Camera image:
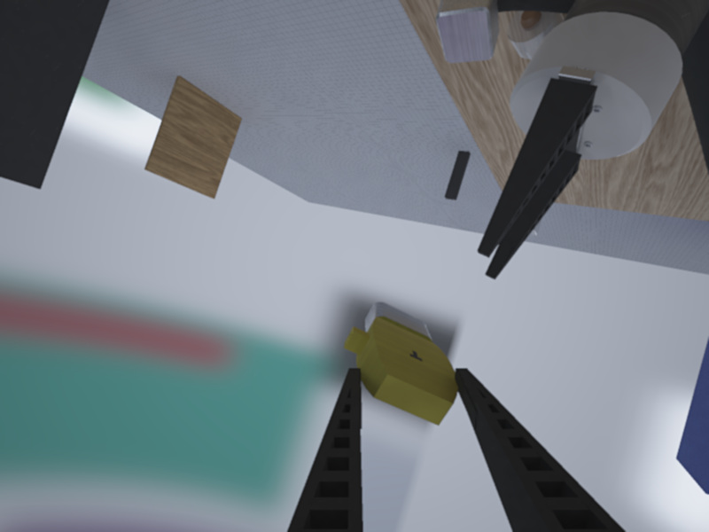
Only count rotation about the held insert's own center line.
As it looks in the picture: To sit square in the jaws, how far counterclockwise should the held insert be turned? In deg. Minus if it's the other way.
27
